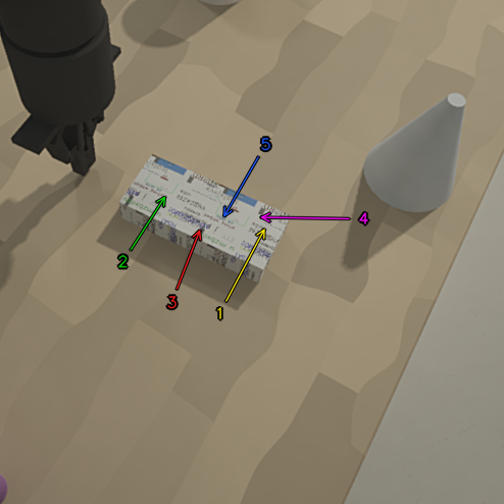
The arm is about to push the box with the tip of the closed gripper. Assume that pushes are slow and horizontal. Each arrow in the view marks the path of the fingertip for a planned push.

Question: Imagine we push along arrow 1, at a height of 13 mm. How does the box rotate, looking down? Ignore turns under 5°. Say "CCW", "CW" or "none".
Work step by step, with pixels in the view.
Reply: The push goes from [226, 301] to [264, 229].
In the view, it goes mostly up.
The center of mass is at [204, 216].
The push's line passes right of the center of mass.
Pushing up, right of the center of mass, turns it counterclockwise.
Answer: CCW
